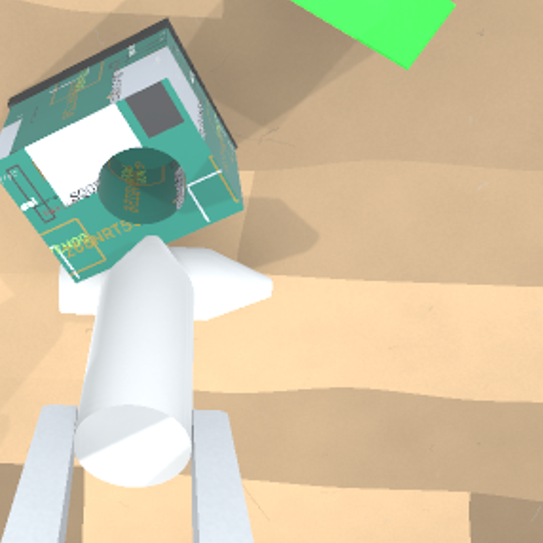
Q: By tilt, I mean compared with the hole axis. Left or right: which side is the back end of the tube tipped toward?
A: Left
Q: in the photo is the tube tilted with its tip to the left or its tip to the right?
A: right
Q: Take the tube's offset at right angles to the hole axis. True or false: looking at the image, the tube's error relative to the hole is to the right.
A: True
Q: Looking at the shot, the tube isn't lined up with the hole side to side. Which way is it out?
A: Right
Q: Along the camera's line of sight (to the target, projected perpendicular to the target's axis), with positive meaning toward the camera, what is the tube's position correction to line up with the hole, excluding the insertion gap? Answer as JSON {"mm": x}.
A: {"mm": 11}
